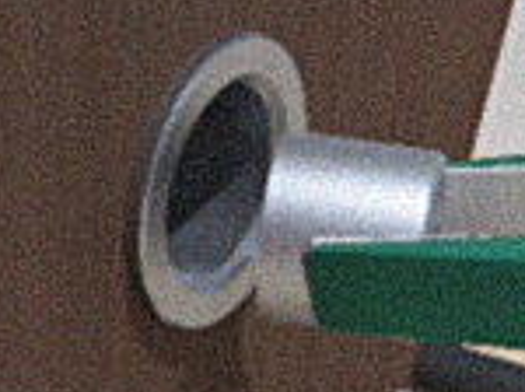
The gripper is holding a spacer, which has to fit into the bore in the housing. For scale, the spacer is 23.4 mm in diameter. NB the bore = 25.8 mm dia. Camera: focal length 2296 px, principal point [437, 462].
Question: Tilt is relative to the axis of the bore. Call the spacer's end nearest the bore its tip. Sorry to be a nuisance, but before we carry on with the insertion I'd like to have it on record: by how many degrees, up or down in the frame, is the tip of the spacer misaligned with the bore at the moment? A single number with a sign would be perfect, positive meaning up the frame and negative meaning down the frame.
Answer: -9°
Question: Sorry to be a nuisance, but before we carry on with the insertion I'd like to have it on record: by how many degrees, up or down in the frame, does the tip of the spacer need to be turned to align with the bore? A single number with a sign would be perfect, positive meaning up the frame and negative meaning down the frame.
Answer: +9°
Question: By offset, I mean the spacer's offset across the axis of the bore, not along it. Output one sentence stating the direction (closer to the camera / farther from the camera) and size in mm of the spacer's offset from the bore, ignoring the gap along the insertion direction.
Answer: The spacer is 5 mm closer to the camera.
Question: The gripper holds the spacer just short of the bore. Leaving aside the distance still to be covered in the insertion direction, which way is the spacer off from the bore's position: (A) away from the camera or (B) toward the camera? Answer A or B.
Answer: B
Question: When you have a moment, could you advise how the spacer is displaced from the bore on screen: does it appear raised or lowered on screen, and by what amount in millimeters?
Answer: Lowered, 3 mm
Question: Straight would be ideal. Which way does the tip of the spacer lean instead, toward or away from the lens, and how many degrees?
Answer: Toward the lens, 19°
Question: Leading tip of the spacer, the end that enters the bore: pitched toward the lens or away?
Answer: Toward the lens
